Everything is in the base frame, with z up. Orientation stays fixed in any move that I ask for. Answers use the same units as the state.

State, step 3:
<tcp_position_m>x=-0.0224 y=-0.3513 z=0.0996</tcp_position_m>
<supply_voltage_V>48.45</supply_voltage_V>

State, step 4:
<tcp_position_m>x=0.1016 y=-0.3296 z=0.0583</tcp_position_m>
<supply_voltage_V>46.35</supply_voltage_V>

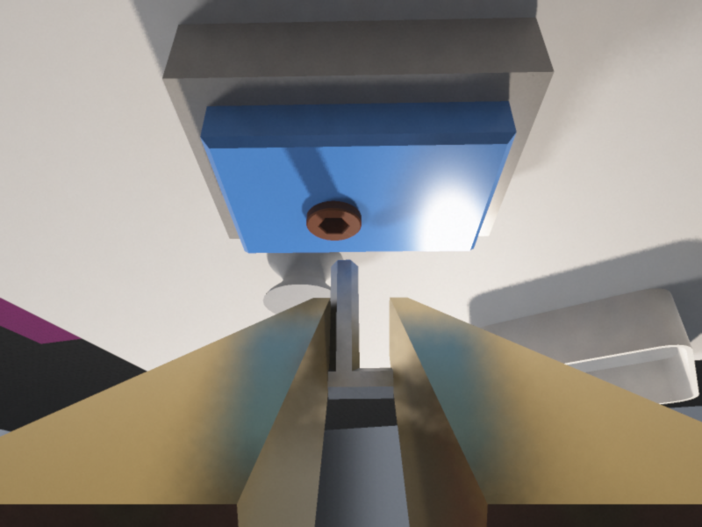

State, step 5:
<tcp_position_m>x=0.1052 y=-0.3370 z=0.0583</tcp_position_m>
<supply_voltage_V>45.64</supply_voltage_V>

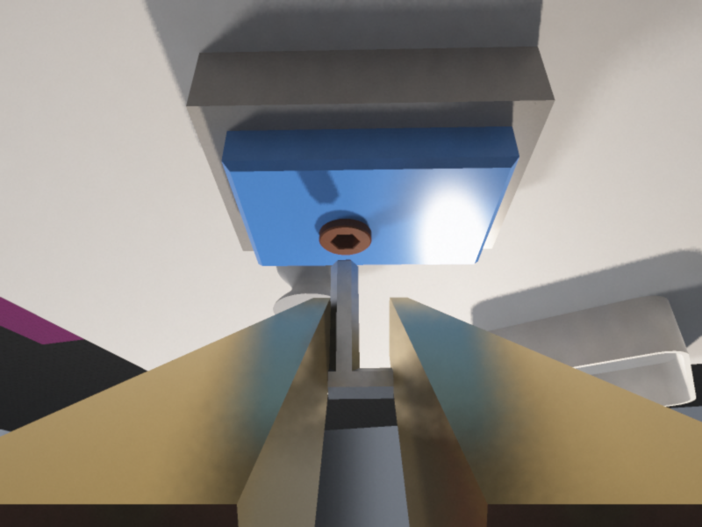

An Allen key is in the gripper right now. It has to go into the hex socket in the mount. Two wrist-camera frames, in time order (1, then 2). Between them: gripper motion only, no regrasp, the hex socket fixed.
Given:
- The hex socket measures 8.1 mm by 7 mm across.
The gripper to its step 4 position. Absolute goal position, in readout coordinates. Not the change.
x=0.1016 y=-0.3296 z=0.0583

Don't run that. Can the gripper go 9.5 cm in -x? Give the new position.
x=0.0102 y=-0.3370 z=0.0583
